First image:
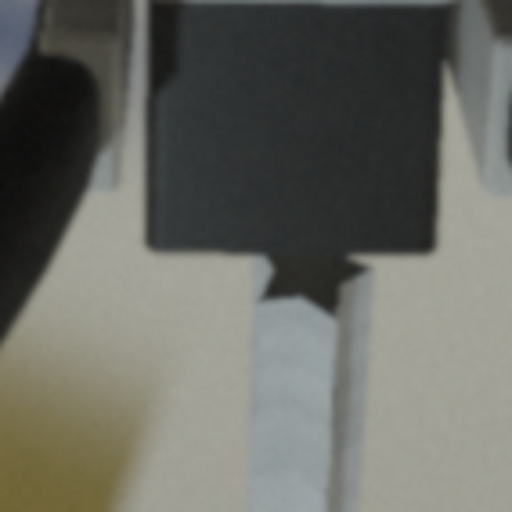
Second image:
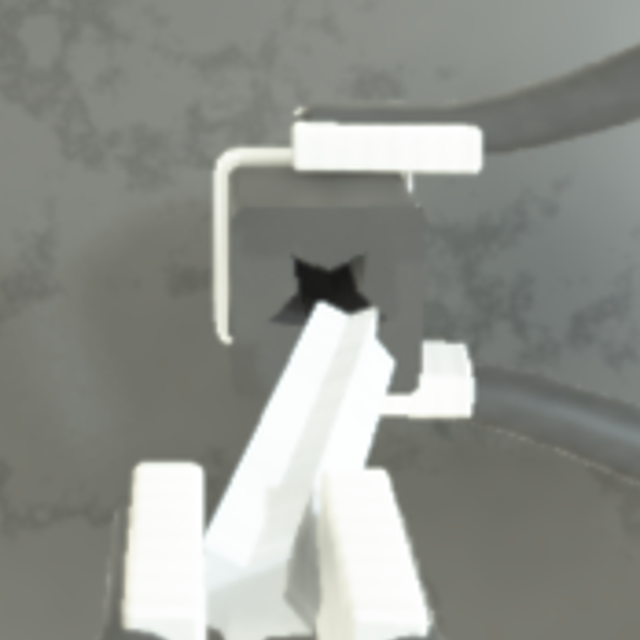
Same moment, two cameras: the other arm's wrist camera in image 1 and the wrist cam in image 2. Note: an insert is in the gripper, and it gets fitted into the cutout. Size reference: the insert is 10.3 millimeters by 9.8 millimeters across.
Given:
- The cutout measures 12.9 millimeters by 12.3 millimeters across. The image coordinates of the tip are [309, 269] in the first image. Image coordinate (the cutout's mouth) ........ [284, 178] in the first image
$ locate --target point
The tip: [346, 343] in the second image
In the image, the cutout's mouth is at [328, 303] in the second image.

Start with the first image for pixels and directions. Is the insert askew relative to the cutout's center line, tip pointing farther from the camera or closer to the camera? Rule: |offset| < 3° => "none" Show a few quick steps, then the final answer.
Tip at [309, 269]
20 mm back along its center line: [301, 441]
If it were straight, that would be at [302, 487]
The difference has a component of 40.1 px farther from the camera
At about 8.43 px/mm, that's 40.1 / 8.43 = 4.8 mm
Its rear end leans asin(4.8 / 20) = 14° that way, so its tip points closer to the camera
Answer: closer

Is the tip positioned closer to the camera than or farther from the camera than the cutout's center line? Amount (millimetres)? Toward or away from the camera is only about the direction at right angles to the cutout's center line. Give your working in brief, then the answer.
The first image: tip at [309, 269], cutout at [284, 178]
The second image: tip at [346, 343], cutout at [328, 303]
Let g be the gap along the axis, d the offset away from the first image's camera, and s the offset to the right in the first image
s ≈ 2.3 mm
In the first image it looks 6.9 mm out along the axis: 0.87 g - 0.5 d = 6.9
In the second image it looks 0.8 mm across the axis (right is positive): -0.98 d - 0.2 s = 0.8
Solving: g = 7.2 mm, d = -1.3 mm
Answer: closer, 1.3 mm

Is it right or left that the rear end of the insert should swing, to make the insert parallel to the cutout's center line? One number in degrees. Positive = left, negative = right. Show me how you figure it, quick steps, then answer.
Tip at [309, 269]
20 mm back along its center line: [301, 441]
If it were straight, that would be at [302, 487]
The difference has a component of 1.7 px left
At about 11.69 px/mm, that's 1.7 / 11.69 = 0.1 mm
Its rear end leans asin(0.1 / 20) = 0° that way
Answer: 0

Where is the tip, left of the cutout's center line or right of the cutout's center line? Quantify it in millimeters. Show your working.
Tip at [309, 269], cutout at [284, 178]
Gap along the axis ≈ 7.2 mm
Pushed straight in, it lands at [311, 188]
Its miss has a component of 27.6 px right
Scale that way ≈ 12.25 px/mm
Offset = 27.6 / 12.25 = 2.3 mm
Answer: right, 2.3 mm

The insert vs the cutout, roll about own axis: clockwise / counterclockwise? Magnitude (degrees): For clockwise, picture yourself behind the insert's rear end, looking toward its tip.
clockwise, 2°
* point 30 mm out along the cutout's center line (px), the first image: [275, 505]
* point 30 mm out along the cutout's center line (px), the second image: [357, 405]
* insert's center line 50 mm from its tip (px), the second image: [257, 570]
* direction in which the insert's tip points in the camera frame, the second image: [0.21, -0.23, 0.95]
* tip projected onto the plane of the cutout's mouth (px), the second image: [340, 321]
